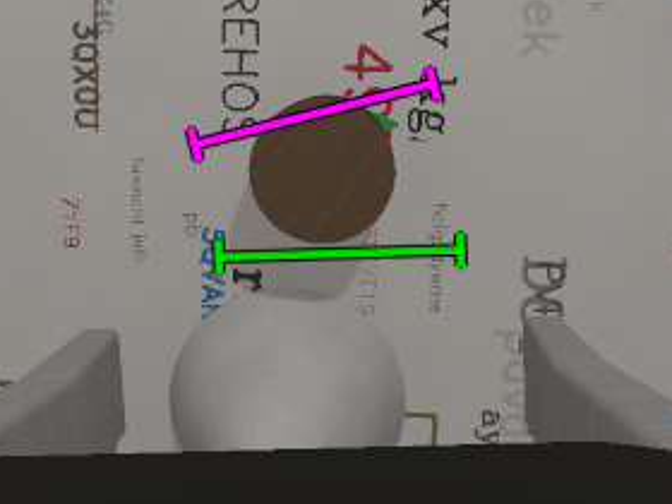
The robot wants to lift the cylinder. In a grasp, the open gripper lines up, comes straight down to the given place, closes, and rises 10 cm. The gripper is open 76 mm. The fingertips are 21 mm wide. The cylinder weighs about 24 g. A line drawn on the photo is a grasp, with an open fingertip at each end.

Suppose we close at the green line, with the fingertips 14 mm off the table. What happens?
A finger catches its edge, and pushes it aside.
